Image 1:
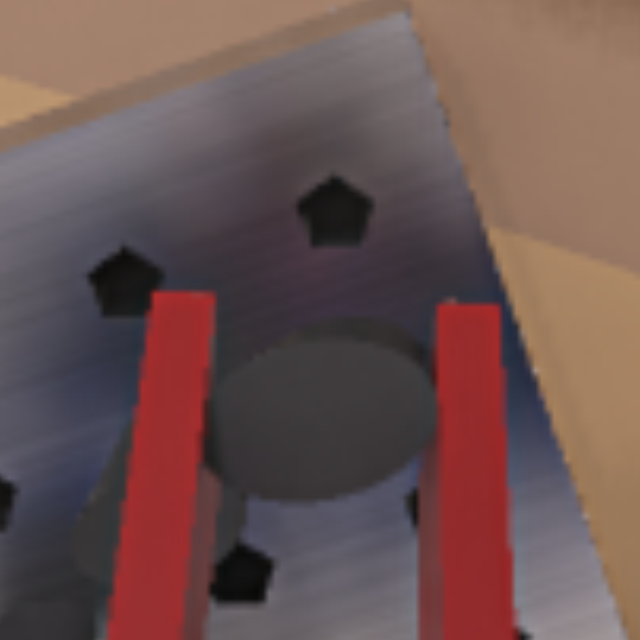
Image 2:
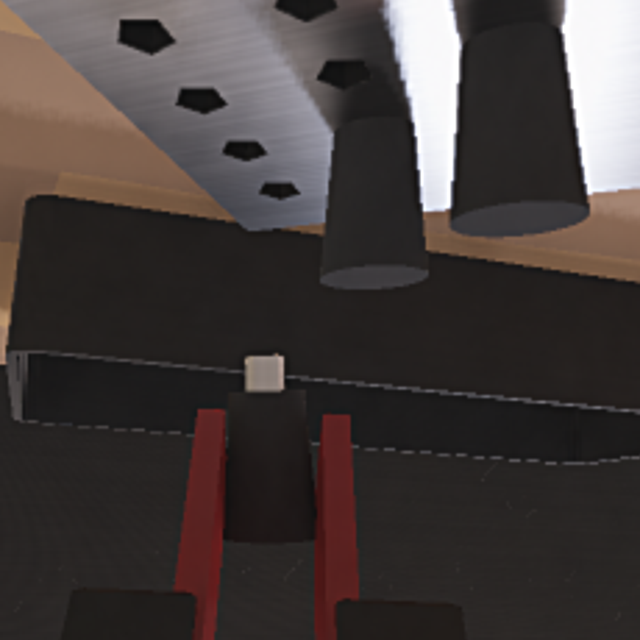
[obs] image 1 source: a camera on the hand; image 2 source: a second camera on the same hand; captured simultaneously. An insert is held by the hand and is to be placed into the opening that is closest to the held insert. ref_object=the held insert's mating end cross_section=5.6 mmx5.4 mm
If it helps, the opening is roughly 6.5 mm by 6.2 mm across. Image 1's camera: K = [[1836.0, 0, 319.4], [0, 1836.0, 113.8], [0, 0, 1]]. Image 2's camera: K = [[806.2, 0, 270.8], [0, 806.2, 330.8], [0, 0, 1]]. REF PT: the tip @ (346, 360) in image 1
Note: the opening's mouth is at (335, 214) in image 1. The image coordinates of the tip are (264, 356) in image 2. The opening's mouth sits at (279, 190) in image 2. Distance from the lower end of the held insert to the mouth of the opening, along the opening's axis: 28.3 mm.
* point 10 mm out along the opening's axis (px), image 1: (334, 243)
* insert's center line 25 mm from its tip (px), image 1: (317, 418)
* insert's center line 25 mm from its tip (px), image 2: (270, 530)
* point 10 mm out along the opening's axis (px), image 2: (276, 249)
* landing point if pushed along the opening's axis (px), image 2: (272, 179)
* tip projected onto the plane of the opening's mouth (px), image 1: (346, 258)
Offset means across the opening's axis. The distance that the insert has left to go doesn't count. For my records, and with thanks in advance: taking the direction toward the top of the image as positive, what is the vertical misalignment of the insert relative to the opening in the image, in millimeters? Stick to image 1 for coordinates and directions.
-3.9 mm
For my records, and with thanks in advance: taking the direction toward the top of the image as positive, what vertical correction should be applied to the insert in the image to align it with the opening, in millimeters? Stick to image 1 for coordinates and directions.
+3.9 mm
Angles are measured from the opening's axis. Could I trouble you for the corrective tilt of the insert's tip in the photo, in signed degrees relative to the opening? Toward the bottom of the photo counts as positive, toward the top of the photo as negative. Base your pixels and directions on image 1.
-10°
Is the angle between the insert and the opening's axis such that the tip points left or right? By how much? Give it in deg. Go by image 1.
right, 4°
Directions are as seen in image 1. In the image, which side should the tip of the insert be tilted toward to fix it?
Left
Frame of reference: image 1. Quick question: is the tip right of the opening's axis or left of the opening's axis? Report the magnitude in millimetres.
right, 0.9 mm
